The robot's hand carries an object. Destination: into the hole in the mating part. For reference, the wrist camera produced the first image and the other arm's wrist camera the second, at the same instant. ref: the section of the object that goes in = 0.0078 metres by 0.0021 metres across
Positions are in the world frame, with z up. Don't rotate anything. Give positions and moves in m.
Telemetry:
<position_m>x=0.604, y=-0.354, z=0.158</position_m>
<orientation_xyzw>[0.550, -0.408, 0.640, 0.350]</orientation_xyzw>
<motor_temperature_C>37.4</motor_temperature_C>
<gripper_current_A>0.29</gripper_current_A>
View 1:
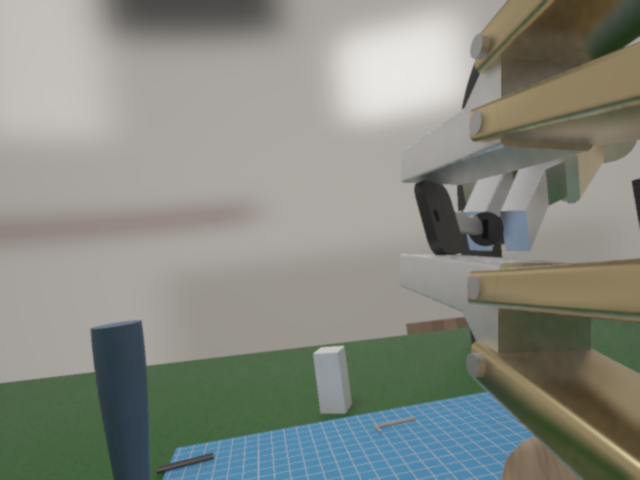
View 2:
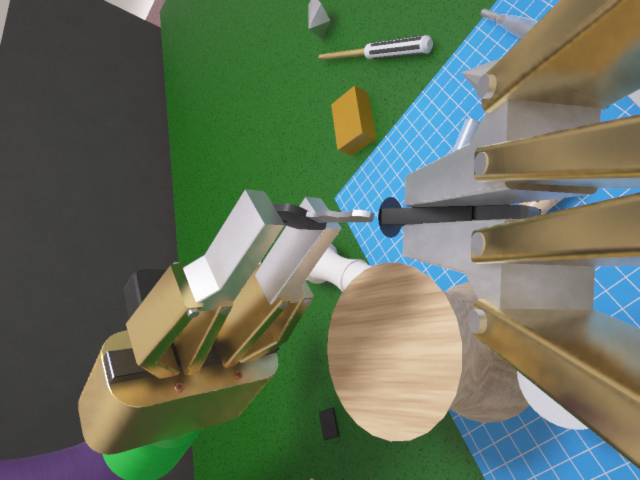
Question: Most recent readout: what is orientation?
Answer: [0.550, -0.408, 0.640, 0.350]
